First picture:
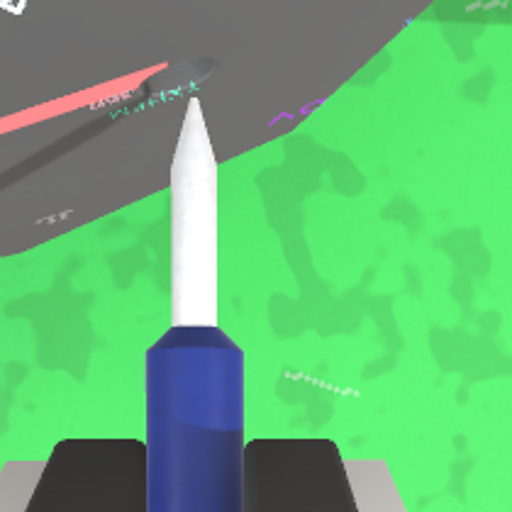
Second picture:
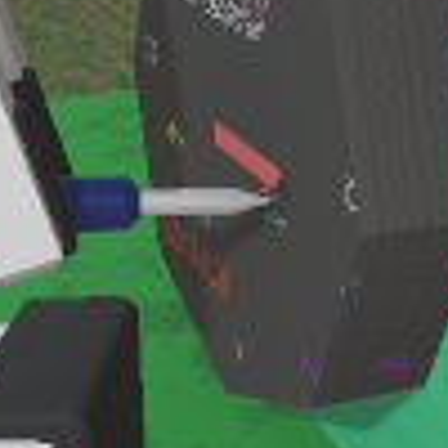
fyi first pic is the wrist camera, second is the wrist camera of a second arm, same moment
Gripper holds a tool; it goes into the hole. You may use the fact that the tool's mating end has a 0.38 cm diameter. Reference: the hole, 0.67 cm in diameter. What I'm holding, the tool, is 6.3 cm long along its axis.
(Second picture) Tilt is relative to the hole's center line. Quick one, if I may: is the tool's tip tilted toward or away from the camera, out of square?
Toward
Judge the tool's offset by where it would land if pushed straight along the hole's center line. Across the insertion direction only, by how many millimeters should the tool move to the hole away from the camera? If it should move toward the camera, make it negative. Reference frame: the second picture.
+1 mm
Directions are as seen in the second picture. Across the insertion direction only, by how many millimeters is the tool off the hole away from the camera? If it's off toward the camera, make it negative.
-1 mm
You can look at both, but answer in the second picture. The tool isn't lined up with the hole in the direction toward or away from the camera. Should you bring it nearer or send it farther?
Farther
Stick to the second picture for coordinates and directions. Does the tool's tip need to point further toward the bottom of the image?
No
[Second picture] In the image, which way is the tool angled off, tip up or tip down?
Tip down
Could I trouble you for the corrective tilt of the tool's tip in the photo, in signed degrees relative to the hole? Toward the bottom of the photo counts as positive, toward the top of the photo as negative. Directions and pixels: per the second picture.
-7°
